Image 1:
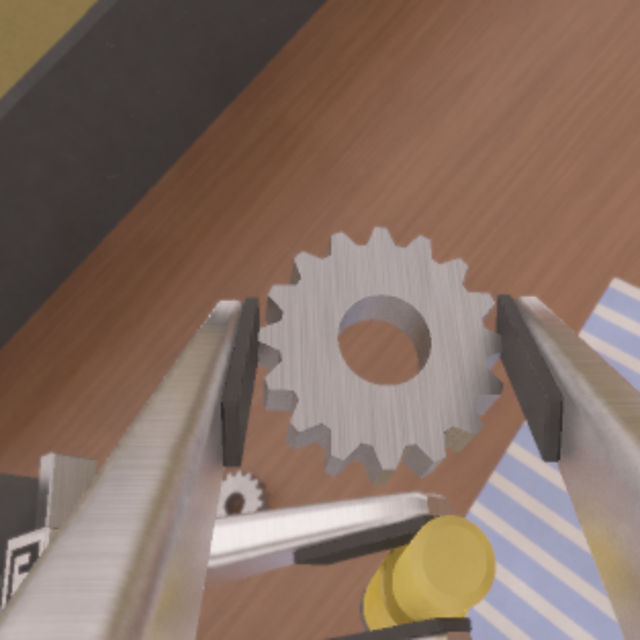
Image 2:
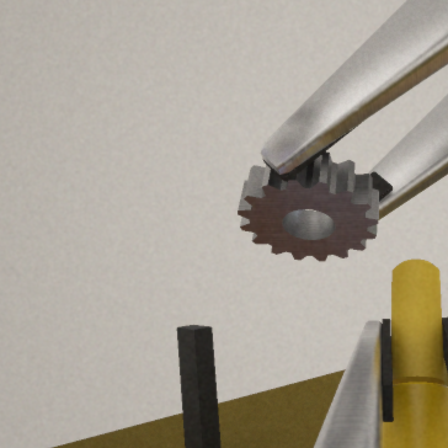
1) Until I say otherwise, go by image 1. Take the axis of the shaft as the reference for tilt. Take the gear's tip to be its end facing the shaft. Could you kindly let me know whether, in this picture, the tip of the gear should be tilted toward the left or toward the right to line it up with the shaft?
The tip should be tilted toward the right.
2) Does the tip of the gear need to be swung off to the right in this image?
Yes.
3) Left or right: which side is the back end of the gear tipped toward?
Right
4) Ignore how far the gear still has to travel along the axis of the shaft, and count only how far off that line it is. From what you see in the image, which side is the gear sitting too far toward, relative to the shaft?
The left
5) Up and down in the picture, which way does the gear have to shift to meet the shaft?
Down
